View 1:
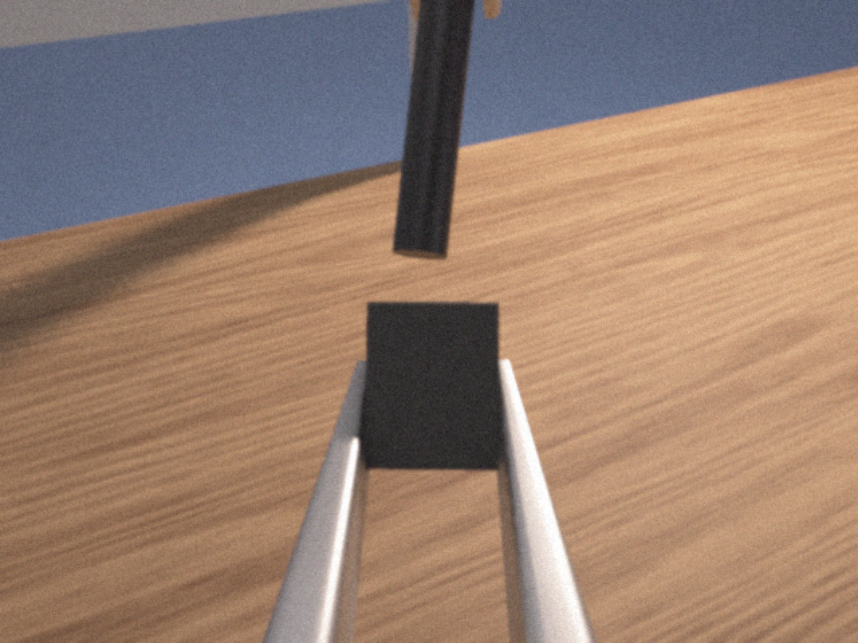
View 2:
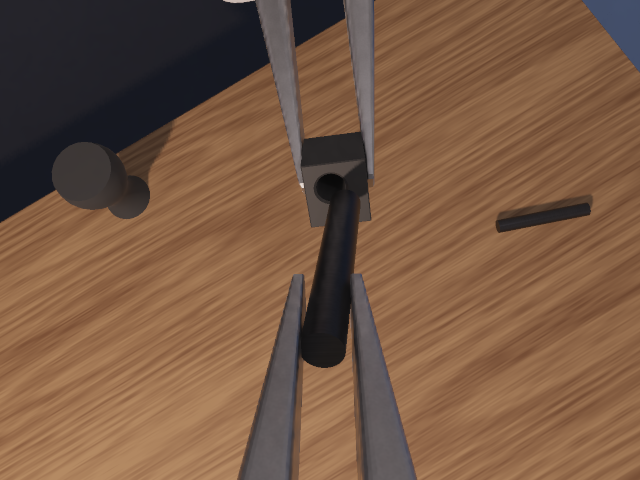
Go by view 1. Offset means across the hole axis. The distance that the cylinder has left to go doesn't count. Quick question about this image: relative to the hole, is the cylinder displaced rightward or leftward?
It's displaced leftward.
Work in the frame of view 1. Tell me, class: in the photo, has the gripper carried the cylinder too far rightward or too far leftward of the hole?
It has carried it too far leftward.
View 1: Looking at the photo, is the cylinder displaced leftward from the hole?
Yes
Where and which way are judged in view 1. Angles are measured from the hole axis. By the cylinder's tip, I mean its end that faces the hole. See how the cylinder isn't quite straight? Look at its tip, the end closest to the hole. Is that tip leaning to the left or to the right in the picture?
Left
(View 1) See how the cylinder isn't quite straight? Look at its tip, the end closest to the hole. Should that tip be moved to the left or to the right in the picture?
Right
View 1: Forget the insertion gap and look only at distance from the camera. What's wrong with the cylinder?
Too far from the camera.
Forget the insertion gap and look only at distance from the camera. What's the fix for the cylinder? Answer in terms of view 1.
Move it toward the camera.
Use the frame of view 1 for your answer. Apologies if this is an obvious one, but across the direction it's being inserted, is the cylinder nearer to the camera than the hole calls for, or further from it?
further
